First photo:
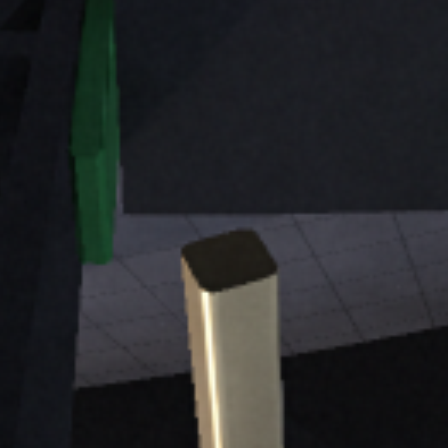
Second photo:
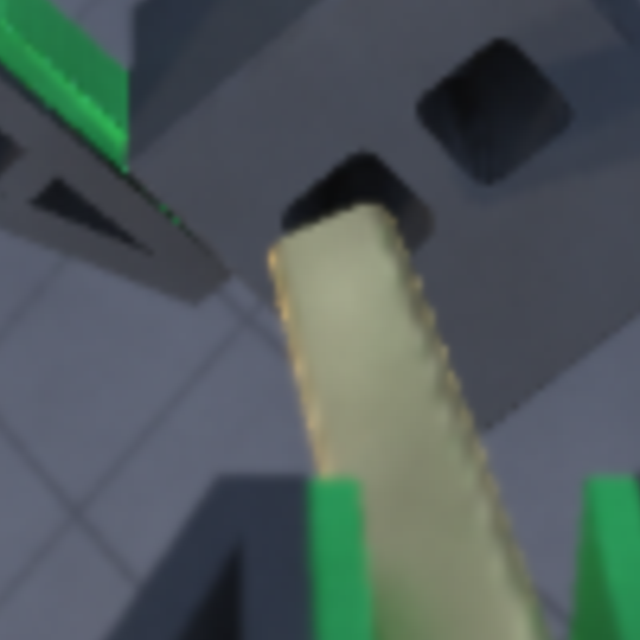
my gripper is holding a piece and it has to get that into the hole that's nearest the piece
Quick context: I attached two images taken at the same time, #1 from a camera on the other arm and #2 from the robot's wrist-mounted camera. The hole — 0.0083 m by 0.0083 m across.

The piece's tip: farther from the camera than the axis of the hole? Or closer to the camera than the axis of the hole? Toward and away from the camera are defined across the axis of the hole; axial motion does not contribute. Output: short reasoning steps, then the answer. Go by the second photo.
The second photo: tip at (346, 276), hole at (359, 222)
The first photo: tip at (229, 259), hole at (227, 127)
Let g be the gap along the axis, d the offset away from the second photo's camera, and s the offset to the right in the second photo
s ≈ -1.4 mm
In the second photo it looks 3.0 mm out along the axis: 0.42 g + 0.91 d + 0.01 s = 3.0
In the first photo it looks 12.8 mm out along the axis: 0.82 g - 0.48 d - 0.32 s = 12.8
Solving: g = 13.4 mm, d = -2.9 mm
Final answer: closer
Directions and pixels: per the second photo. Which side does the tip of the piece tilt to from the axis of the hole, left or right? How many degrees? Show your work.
Tip at (346, 276)
30 mm back along its center line: (421, 522)
If it were straight, that would be at (390, 547)
The difference has a component of 34.3 px right
At about 20.67 px/mm, that's 34.3 / 20.67 = 1.7 mm
Its tail end leans asin(1.7 / 30) = 3° that way, so its tip points left
Final answer: left, 3°
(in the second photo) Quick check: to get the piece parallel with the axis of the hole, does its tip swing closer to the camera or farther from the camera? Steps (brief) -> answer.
Tip at (346, 276)
30 mm back along its center line: (421, 522)
If it were straight, that would be at (390, 547)
The difference has a component of 18.0 px closer to the camera
At about 17.32 px/mm, that's 18.0 / 17.32 = 1.0 mm
Its tail end leans asin(1.0 / 30) = 2° that way, so its tip points farther from the camera
Final answer: closer
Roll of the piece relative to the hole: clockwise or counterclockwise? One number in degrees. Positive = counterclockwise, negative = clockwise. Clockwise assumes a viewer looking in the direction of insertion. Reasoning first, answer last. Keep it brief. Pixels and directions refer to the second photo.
Across its tip, its midline runs from (286, 301) to (406, 251)
Matched to the hole, that would run from (298, 317) to (395, 234)
So it's rolled about 20° clockwise
Final answer: -20
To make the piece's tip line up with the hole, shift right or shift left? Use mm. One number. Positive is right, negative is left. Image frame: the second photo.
1.4
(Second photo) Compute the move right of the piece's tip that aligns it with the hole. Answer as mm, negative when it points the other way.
1.4
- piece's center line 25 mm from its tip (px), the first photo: (239, 425)
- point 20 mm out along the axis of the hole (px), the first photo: (223, 287)
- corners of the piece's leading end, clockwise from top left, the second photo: (261, 246), (382, 196), (428, 305), (310, 354)
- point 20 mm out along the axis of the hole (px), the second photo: (385, 364)
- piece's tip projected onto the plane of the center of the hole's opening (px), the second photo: (331, 187)
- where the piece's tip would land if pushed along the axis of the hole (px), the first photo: (231, 147)
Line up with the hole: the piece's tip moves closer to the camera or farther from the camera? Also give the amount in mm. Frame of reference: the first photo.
farther, 3.1 mm
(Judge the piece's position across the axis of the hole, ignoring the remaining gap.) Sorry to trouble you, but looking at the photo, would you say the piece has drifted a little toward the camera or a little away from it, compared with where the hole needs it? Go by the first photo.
toward
